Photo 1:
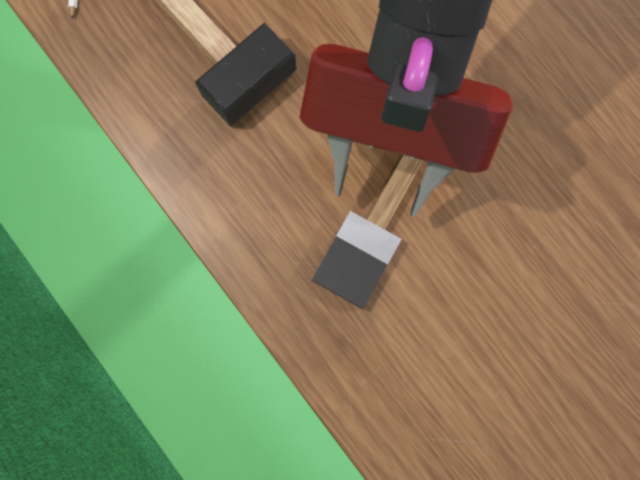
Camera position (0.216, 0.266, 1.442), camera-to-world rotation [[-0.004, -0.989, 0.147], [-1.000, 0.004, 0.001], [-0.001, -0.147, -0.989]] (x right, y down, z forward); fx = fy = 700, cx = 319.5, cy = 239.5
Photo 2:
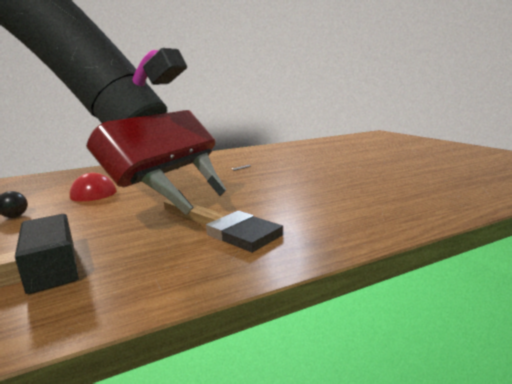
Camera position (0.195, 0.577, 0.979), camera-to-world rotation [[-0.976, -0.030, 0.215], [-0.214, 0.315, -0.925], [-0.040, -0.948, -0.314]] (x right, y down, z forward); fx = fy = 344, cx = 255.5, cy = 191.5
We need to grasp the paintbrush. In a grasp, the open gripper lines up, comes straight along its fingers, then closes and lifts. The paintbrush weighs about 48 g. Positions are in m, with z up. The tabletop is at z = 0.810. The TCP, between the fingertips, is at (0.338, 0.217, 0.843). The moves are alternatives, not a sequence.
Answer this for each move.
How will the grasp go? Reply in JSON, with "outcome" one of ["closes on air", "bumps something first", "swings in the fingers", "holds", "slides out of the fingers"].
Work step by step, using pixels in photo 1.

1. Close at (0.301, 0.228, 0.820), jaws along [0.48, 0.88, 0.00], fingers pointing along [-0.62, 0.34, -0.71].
Open fingertips: (331, 232) and (394, 265)
Their height above the table: 0.010 m
Way in: clear.
The fingers overlap it by 0.011 m from their tips.
Width at the pads: 0.052 m
Once gripped, the pads press on it head-on.
Weight: about 48 g
Center of mass: (375, 225)
The pads can hold that.
Answer: {"outcome": "holds"}

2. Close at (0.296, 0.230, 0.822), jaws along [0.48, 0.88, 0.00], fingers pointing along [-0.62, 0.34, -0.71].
Open fingertips: (329, 237) and (392, 270)
Their height above the table: 0.012 m
Way in: clear.
The fingers overlap it by 0.008 m from their tips.
Width at the pads: 0.051 m
Once gripped, the pads press on it head-on.
Weight: about 48 g
Center of mass: (375, 225)
The pads can hold that.
Answer: {"outcome": "holds"}

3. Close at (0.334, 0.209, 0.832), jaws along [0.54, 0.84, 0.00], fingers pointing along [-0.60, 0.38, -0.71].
Open fingertips: (353, 190) and (414, 228)
Their height above the table: 0.022 m
Way in: clear.
Between the pads: nothing. They close 0.008 m short of it.
Answer: {"outcome": "closes on air"}

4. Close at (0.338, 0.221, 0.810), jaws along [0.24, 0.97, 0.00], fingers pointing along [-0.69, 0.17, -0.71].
Open fingertips: (335, 202) and (402, 218)
Their height above the table: 0.000 m
Way in: a finger hits the table at (336, 194).
Answer: {"outcome": "bumps something first"}

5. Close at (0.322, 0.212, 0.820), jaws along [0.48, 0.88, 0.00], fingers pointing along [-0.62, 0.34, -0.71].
Open fingertips: (348, 208) and (410, 241)
Their height above the table: 0.010 m
Way in: clear.
The fingers overlap it by 0.009 m from their tips.
Width at the pads: 0.051 m
Once gripped, the pads press on it about 5° from head-on.
Weight: about 48 g
Center of mass: (375, 225)
The pads can hold that.
Answer: {"outcome": "holds"}

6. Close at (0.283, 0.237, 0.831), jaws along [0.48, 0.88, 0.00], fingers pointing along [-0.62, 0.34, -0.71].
Open fingertips: (321, 249) and (385, 283)
Their height above the table: 0.021 m
Way in: clear.
Between the pads: nothing. They close 0.007 m short of it.
Answer: {"outcome": "closes on air"}

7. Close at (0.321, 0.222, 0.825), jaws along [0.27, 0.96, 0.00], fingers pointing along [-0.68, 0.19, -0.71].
Open fingertips: (335, 215) and (403, 234)
Their height above the table: 0.015 m
Way in: clear.
The fingers overlap it by 0.003 m from their tips.
Width at the pads: 0.036 m
Once gripped, the pads press on it about 20° from head-on.
Weight: about 48 g
Center of mass: (375, 225)
The pads can hold that.
Answer: {"outcome": "holds"}

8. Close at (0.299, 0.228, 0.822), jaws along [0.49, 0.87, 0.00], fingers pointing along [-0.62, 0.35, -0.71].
Open fingertips: (331, 233) and (393, 267)
Their height above the table: 0.012 m
Way in: clear.
The fingers overlap it by 0.008 m from their tips.
Width at the pads: 0.051 m
Once gripped, the pads press on it head-on.
Weight: about 48 g
Center of mass: (375, 225)
The pads can hold that.
Answer: {"outcome": "holds"}
